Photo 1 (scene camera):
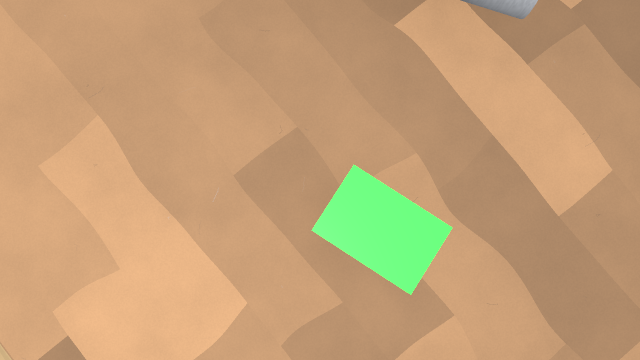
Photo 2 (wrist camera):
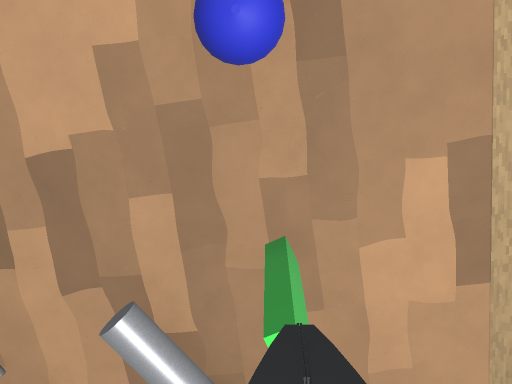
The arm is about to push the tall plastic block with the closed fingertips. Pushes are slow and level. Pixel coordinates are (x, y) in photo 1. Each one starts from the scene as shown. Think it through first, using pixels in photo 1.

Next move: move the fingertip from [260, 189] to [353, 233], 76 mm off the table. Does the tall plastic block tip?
Center of mass: [360, 225]
The push is 76 mm up, and the edge of the base is 15 mm past the center of mass.
Tipping takes table friction over about 0.2, and most tables have more.
Answer: Yes.

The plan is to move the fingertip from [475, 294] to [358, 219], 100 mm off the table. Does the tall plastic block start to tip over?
Center of mass: [360, 225]
The push is 100 mm up, and the edge of the base is 13 mm past the center of mass.
Tipping takes table friction over about 0.1, and most tables have more.
Answer: Yes.
